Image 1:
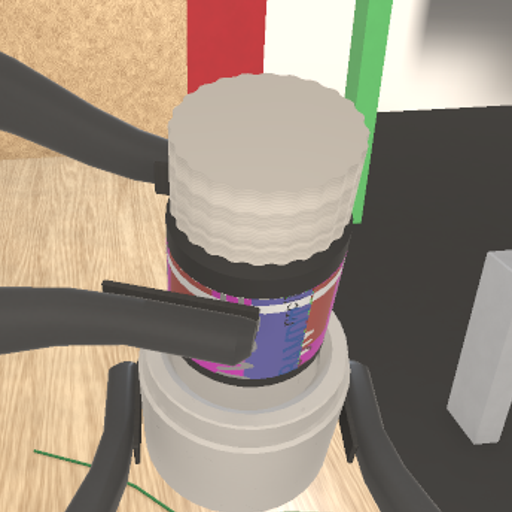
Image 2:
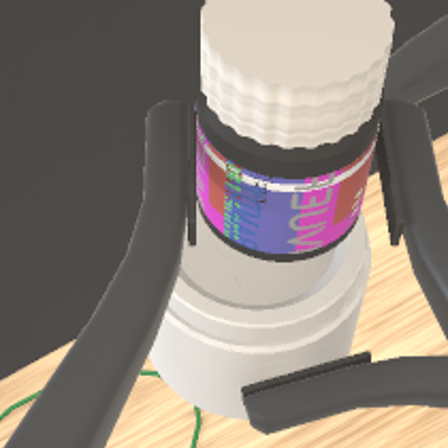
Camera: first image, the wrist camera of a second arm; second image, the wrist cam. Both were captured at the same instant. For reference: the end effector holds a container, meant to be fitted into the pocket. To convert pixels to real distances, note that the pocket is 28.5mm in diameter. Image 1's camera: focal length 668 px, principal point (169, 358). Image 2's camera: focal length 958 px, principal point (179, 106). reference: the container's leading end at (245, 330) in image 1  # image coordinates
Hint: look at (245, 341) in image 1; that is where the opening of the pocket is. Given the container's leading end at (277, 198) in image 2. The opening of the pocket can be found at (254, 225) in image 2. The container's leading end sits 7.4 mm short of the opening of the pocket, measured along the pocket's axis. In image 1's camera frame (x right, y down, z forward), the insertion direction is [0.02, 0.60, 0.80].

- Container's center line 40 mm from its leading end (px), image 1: (266, 133)
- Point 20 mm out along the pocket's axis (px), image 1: (253, 265)
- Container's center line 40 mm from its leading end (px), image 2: (296, 22)
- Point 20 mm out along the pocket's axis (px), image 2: (259, 152)
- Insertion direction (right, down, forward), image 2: [0.02, 0.66, 0.75]
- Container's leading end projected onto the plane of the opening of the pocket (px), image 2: (275, 224)
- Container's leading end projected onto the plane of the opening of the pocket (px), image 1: (242, 356)
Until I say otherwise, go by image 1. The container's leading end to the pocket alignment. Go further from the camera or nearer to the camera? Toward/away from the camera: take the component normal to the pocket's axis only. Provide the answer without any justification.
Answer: Further
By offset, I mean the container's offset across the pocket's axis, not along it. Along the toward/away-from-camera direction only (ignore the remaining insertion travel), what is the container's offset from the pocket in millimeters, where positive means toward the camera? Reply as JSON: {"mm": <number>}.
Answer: {"mm": 4}
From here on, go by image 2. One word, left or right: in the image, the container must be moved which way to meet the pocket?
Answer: left
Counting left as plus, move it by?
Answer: 4 mm
